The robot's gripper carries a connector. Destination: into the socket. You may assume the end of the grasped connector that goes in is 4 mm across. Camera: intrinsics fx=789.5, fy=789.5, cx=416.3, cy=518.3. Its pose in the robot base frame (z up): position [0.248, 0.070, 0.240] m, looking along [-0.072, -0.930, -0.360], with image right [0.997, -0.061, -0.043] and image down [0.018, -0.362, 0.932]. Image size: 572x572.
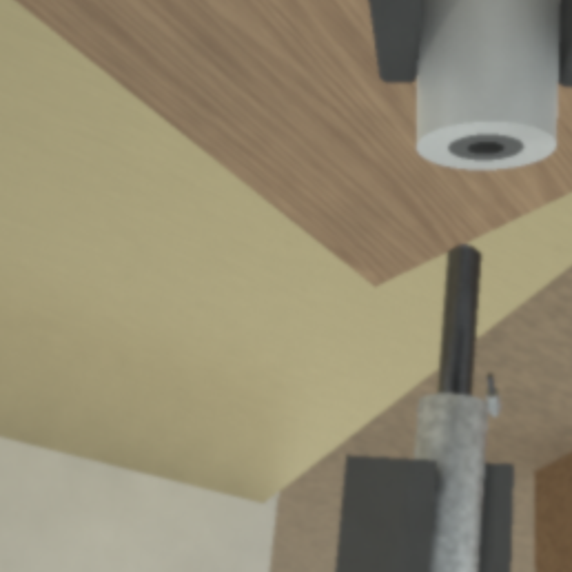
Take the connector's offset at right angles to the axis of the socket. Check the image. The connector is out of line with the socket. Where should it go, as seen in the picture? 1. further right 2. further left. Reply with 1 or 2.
1
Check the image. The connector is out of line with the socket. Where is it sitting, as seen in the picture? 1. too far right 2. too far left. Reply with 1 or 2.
2
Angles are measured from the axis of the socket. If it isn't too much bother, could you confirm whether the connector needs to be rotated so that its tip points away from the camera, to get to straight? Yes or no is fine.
No
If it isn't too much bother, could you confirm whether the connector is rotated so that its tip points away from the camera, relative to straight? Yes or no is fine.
Yes
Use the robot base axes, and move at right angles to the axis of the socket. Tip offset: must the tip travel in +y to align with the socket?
no
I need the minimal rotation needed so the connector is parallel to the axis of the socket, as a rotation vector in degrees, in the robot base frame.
[14, 3, 1]
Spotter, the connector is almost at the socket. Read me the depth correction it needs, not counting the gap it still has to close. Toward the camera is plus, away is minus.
-3.0 mm
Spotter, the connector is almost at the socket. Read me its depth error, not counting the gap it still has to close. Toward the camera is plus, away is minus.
+3.0 mm
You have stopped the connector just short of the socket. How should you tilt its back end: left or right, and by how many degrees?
Right, 3°
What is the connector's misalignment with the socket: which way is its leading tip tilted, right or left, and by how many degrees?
Right, 3 degrees
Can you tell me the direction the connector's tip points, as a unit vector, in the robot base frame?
[0.05, 0.25, -0.97]
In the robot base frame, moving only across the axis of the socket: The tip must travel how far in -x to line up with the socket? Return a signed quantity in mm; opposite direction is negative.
-2.2
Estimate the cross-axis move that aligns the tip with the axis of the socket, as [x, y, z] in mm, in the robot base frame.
[2.2, -2.7, -1.4]
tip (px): (464, 249)
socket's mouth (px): (485, 147)
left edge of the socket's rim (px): (467, 148)
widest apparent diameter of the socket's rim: 38 px
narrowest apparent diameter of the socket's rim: 13 px
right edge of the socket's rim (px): (504, 147)
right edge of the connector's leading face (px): (477, 250)
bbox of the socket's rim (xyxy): [467, 141, 504, 154]
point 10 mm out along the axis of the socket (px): (484, 237)
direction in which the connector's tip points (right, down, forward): [0.08, -0.99, 0.11]
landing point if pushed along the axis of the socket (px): (466, 138)
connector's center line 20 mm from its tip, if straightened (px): (462, 426)
